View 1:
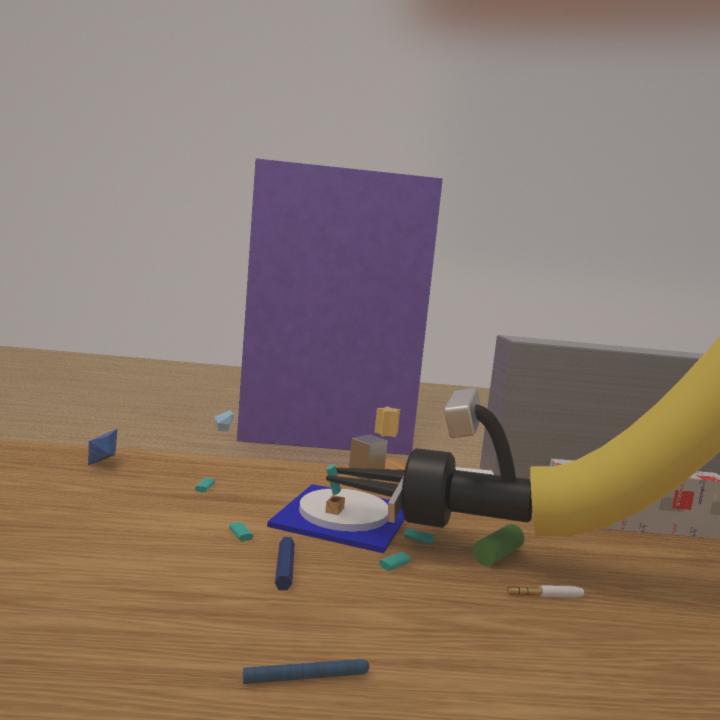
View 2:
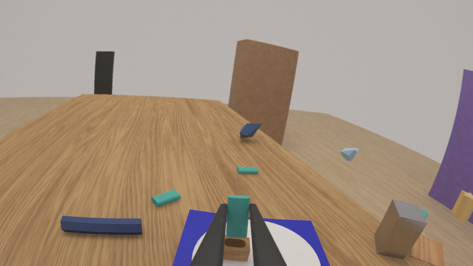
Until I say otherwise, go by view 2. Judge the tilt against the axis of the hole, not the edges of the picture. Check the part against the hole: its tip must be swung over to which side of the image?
Left
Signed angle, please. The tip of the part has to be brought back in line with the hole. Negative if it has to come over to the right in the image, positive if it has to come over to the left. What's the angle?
7°
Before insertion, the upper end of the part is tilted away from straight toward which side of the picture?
Left
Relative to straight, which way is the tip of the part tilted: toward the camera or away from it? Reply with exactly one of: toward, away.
toward
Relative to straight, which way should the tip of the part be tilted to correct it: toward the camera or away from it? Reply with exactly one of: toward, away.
away
